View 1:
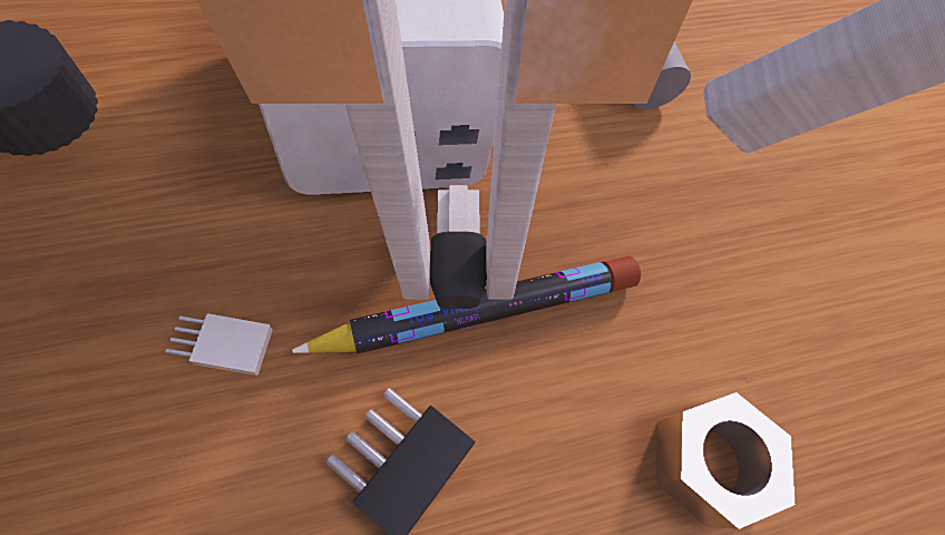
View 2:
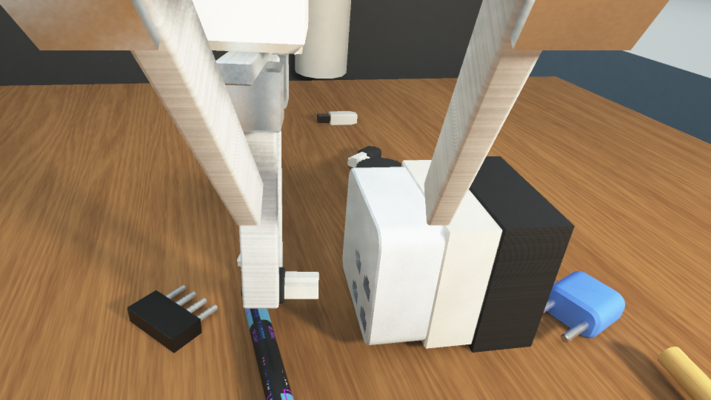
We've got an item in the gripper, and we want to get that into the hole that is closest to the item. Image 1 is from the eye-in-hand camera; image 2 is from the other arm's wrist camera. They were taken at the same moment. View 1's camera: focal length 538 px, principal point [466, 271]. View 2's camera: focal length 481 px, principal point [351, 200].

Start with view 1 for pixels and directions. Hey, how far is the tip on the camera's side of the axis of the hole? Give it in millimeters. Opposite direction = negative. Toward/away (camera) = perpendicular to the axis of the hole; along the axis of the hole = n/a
1.8

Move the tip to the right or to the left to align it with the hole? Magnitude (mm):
2.6 mm right

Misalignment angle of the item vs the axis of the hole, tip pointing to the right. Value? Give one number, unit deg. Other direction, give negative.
8

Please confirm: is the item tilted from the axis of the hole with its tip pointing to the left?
No

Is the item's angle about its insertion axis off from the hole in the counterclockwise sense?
Yes.

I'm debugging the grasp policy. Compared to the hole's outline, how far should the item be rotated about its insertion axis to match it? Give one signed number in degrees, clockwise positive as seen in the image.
6°
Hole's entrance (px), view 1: [458, 137]
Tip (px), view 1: [458, 195]
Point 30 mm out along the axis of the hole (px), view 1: [471, 222]
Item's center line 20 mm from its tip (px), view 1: [458, 258]
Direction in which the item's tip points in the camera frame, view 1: [0.00, -0.92, 0.40]
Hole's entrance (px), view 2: [366, 288]
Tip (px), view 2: [318, 285]
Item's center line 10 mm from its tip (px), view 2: [296, 285]
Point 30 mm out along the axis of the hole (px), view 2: [300, 292]
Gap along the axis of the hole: 21.7 mm
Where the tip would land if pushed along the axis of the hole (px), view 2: [365, 282]
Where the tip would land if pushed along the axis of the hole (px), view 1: [450, 135]

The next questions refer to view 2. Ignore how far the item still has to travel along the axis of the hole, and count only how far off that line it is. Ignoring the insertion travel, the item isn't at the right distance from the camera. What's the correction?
Bring it closer to the camera.

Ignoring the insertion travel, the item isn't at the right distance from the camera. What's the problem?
It's too far from the camera.
